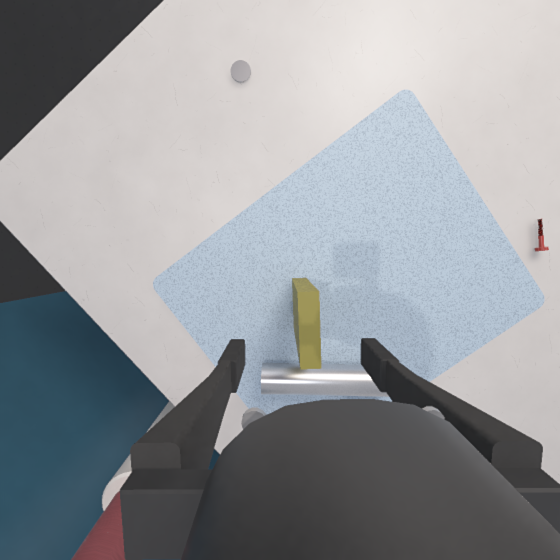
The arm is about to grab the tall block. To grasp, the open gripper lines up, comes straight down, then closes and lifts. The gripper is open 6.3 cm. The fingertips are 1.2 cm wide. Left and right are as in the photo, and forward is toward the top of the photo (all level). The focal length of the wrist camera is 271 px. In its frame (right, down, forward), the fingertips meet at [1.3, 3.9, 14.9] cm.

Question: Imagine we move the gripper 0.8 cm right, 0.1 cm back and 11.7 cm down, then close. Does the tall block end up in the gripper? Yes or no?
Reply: Yes

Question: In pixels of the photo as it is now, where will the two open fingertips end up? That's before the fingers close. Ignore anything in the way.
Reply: [269, 308] and [334, 308]

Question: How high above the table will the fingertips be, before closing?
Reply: 7.1 cm

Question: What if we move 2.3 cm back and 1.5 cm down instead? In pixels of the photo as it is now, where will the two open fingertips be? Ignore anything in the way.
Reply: [249, 378] and [352, 377]

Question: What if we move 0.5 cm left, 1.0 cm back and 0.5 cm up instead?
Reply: [236, 372] and [353, 372]
